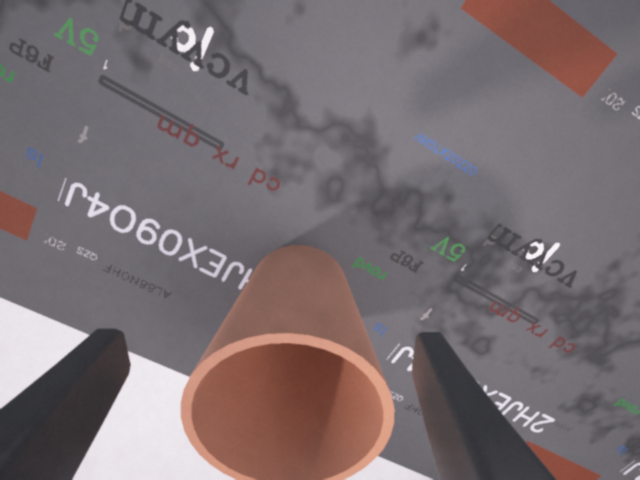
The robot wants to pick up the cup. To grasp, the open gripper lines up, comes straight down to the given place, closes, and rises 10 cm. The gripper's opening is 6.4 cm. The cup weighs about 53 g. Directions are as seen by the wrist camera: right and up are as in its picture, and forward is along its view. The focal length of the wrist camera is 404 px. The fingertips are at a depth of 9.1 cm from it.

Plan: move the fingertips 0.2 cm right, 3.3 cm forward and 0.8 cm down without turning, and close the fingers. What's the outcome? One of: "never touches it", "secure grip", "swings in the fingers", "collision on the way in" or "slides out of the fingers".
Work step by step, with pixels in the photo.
Open fingertips: [184, 346] and [394, 348]
Their height above the table: 8.1 cm
Way in: clear.
The fingers overlap it by 0.3 cm from their tips.
They meet a corner or a slope.
That's too steep for friction to hold.
Answer: slides out of the fingers
